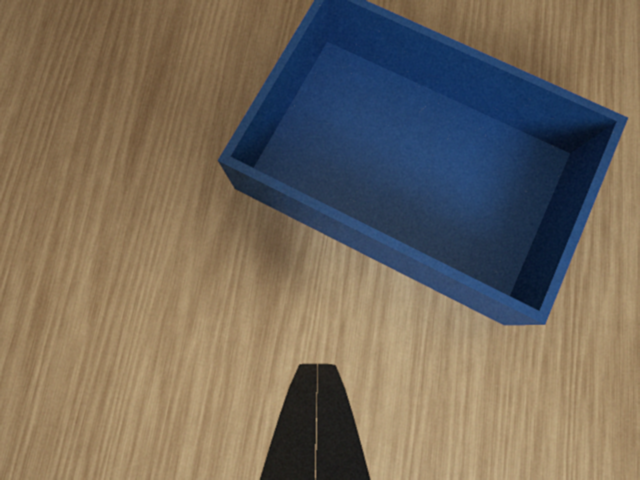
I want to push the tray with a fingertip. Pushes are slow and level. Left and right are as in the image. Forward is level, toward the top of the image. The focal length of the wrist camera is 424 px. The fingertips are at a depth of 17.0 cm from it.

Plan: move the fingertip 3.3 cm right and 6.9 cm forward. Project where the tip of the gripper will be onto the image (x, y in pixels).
[393, 201]

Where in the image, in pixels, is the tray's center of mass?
[412, 161]

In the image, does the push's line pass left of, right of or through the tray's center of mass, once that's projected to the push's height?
Through it

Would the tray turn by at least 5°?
No.
